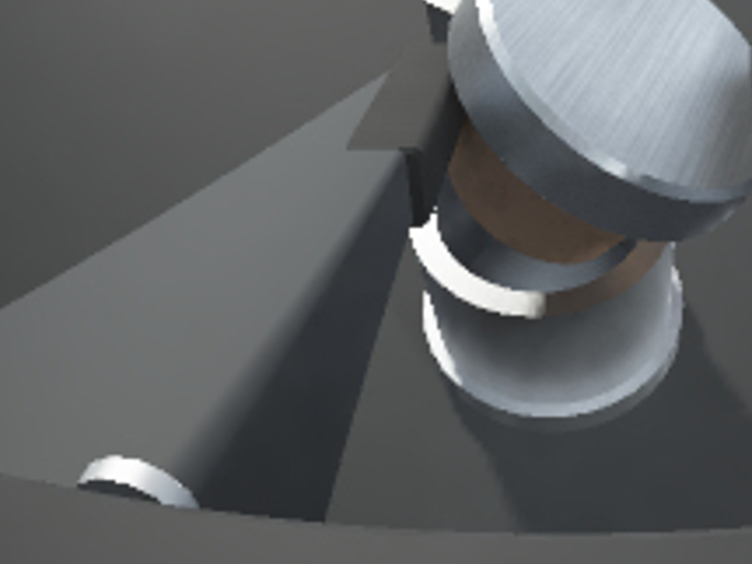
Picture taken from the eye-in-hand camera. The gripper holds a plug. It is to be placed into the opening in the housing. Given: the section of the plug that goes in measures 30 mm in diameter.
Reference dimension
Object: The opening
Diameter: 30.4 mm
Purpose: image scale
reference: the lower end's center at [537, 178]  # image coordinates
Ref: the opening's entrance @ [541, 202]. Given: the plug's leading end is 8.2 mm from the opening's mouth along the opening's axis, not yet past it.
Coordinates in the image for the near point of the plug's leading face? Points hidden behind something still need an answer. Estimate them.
[544, 261]
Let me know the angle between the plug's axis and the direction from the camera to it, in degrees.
48
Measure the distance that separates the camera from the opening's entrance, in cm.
13.8 cm
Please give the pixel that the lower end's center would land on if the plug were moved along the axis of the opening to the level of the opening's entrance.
[541, 215]
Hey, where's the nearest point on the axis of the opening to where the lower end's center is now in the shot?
[537, 164]
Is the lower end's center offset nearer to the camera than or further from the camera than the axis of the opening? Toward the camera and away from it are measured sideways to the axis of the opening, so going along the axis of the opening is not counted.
Nearer
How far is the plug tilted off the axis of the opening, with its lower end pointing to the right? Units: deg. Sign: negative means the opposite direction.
-32
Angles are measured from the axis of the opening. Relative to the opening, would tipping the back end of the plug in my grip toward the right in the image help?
No
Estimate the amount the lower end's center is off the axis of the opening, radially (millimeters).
2.4
